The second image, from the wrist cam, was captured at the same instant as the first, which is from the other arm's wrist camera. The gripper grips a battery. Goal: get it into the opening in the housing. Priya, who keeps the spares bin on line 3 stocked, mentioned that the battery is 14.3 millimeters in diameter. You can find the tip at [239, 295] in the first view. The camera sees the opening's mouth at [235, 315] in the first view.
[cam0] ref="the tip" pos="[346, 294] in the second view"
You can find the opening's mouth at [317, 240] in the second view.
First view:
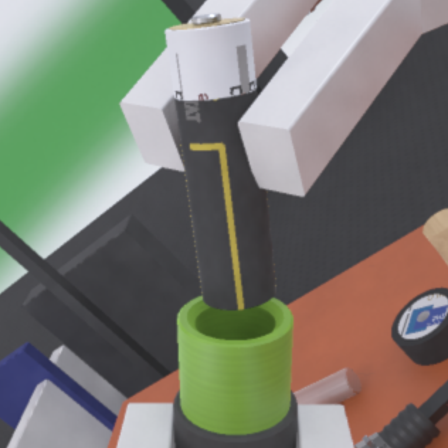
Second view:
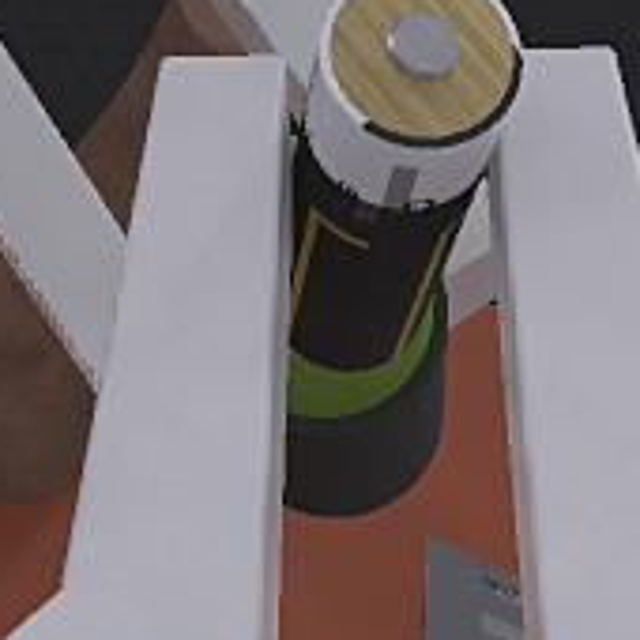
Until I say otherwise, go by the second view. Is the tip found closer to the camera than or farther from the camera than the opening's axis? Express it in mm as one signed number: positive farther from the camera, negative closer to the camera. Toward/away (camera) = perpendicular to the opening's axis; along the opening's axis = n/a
-5.7
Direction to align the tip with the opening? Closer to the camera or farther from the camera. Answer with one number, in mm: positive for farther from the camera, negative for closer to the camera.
5.7
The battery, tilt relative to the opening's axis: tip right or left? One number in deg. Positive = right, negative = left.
-8
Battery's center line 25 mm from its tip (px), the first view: [224, 168]
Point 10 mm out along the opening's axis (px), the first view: [235, 266]
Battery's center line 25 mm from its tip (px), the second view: [379, 188]
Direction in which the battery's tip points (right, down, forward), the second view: [-0.10, 0.54, 0.84]
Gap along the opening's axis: 1.0 mm
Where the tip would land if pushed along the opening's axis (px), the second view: [346, 298]
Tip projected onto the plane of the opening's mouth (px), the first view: [239, 300]
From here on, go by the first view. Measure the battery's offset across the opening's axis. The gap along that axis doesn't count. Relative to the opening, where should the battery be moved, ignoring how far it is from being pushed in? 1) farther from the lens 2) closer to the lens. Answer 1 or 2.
2
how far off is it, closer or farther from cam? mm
farther, 6.0 mm
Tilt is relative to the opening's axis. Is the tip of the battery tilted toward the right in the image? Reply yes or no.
yes
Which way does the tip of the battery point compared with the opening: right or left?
Right
